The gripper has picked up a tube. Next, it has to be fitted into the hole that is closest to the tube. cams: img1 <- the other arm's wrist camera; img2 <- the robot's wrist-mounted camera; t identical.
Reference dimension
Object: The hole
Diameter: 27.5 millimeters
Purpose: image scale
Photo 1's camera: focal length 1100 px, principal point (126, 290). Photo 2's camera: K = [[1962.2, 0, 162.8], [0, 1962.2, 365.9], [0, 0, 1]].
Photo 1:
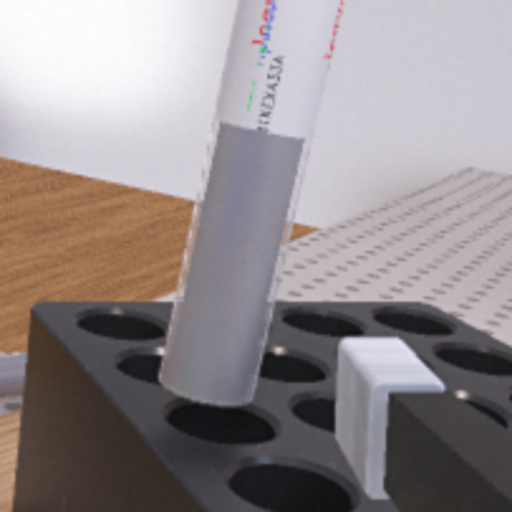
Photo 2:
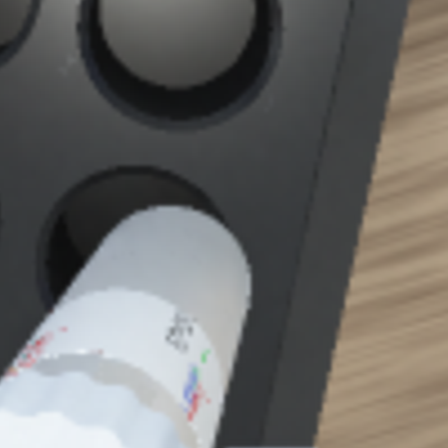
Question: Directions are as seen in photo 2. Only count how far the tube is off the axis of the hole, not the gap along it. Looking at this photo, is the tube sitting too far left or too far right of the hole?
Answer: It's sitting too far right.
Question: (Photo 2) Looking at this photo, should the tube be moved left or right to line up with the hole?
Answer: It should be moved left.
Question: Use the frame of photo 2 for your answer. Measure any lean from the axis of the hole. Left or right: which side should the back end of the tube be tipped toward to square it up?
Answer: Right
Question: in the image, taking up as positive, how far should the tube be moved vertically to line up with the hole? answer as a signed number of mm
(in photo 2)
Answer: +2 mm
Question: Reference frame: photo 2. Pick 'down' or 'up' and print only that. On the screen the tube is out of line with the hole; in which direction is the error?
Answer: down
